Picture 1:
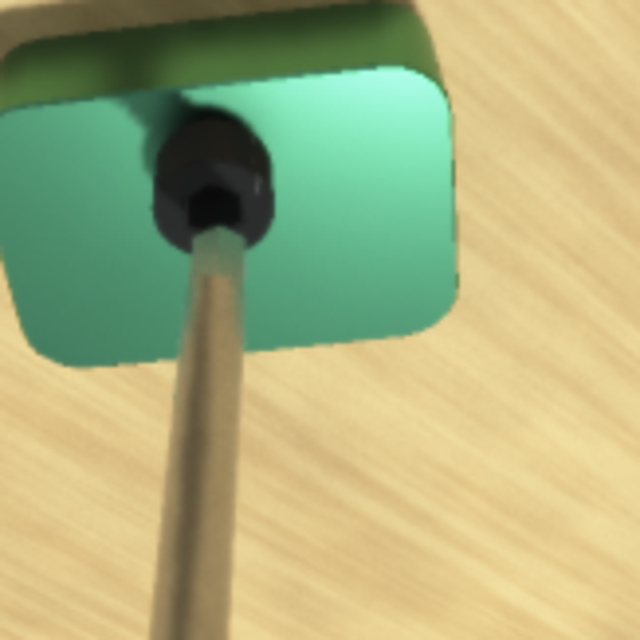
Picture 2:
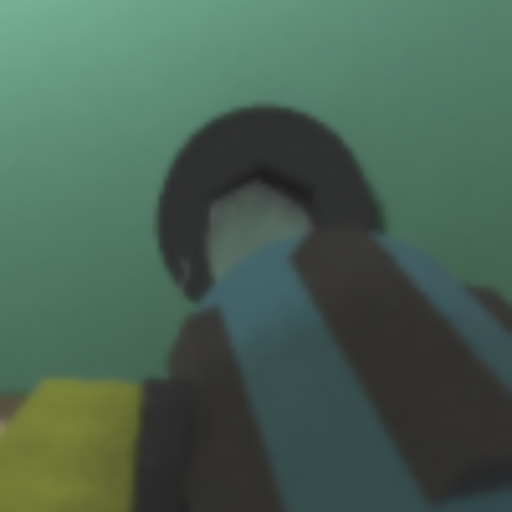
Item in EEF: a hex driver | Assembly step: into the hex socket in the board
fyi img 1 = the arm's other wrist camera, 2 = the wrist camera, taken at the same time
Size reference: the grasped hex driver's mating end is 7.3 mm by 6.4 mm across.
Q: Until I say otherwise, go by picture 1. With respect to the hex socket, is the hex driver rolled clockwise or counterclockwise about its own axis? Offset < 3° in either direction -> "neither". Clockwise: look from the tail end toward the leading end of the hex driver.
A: clockwise
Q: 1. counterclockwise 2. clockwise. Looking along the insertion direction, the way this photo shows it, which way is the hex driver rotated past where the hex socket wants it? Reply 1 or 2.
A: 2
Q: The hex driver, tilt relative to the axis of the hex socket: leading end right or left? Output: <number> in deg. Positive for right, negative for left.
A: 3
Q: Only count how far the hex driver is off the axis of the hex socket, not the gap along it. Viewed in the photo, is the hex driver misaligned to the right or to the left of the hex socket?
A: Right
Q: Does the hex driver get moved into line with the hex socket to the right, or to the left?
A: left
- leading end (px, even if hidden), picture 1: [219, 247]
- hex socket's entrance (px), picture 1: [213, 211]
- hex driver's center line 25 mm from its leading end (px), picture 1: [208, 385]
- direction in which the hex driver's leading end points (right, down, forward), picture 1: [0.02, -0.55, 0.84]
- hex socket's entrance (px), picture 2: [264, 223]
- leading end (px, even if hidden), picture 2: [253, 231]
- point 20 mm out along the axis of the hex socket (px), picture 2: [265, 253]
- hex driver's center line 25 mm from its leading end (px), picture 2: [274, 272]
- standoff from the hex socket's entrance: 7.5 mm
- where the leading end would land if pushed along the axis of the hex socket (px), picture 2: [253, 220]
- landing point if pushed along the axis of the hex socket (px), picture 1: [219, 212]
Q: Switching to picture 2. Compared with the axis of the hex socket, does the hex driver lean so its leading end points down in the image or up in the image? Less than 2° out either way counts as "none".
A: none
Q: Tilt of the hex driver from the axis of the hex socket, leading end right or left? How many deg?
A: left, 3°
